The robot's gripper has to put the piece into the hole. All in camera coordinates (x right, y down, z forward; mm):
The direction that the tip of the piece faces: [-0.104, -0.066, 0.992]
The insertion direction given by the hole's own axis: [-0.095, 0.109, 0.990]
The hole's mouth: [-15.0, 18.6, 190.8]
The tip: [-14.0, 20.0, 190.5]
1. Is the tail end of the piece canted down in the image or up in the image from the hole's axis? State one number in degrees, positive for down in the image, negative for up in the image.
10.0
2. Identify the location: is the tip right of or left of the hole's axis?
Right
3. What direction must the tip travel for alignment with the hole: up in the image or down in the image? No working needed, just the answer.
Up
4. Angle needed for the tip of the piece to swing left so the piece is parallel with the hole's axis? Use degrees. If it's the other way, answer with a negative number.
-0.6
